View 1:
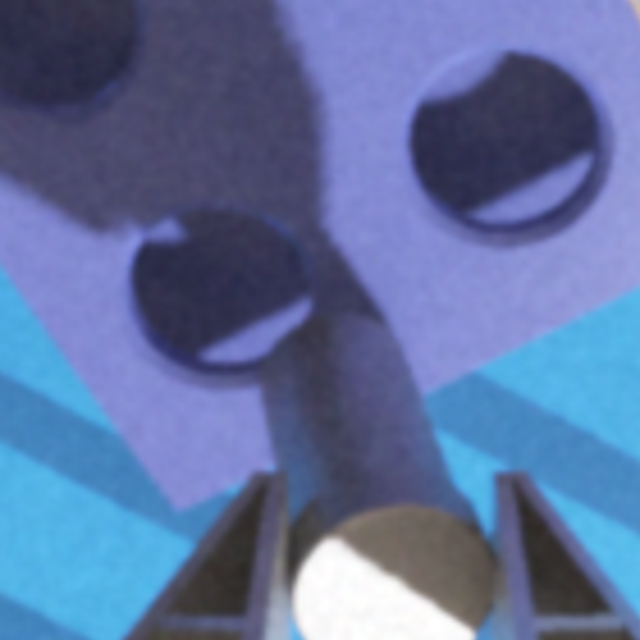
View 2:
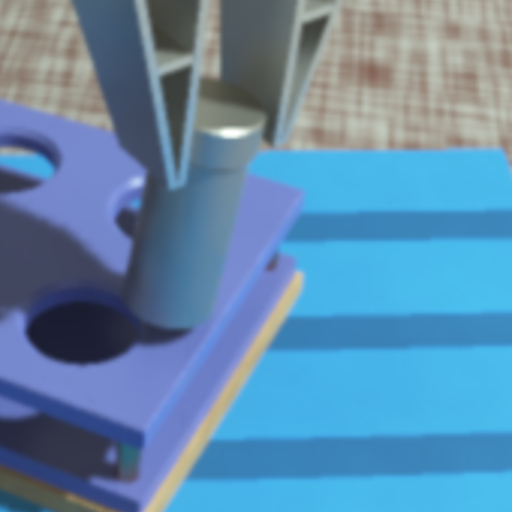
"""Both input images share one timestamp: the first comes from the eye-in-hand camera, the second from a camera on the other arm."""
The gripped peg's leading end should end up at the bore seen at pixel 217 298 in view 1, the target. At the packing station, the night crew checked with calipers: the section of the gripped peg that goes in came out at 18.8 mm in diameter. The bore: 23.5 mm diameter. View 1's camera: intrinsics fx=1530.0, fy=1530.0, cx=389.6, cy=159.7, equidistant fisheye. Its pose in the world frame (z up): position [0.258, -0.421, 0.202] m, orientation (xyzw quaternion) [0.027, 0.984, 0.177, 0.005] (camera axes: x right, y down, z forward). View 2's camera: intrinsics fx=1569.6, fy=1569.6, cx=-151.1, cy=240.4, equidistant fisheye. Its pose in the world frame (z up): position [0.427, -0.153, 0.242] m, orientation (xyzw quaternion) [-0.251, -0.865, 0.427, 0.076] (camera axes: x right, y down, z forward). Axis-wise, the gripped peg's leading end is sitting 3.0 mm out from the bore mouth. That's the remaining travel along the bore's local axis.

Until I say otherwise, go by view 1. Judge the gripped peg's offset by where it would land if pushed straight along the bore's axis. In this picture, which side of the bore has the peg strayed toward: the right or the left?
It has strayed toward the right.
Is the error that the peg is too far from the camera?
Yes
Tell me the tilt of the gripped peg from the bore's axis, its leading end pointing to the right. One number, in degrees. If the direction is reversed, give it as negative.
-10
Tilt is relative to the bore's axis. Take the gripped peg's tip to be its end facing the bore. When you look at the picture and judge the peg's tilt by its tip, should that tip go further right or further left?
The tip should go further right.
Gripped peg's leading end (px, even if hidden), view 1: [332, 373]
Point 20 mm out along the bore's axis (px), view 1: [199, 374]
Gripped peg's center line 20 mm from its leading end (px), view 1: [356, 455]
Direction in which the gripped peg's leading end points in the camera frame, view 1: [-0.17, -0.35, 0.92]
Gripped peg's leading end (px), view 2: [165, 307]
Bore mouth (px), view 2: [81, 320]
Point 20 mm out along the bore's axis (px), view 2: [82, 242]
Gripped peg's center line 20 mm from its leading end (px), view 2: [184, 224]
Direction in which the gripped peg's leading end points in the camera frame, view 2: [-0.07, 0.82, 0.57]
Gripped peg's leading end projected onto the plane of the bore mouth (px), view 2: [165, 318]
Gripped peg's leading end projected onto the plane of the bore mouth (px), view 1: [333, 361]
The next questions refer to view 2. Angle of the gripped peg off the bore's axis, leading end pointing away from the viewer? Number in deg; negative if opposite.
-6
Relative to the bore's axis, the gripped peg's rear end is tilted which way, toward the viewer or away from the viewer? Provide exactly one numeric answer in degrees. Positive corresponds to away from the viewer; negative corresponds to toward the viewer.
6
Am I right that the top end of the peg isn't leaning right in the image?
No
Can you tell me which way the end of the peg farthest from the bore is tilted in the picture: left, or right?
Right
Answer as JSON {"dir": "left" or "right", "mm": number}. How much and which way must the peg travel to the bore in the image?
{"dir": "left", "mm": 17}
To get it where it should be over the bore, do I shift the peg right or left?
left
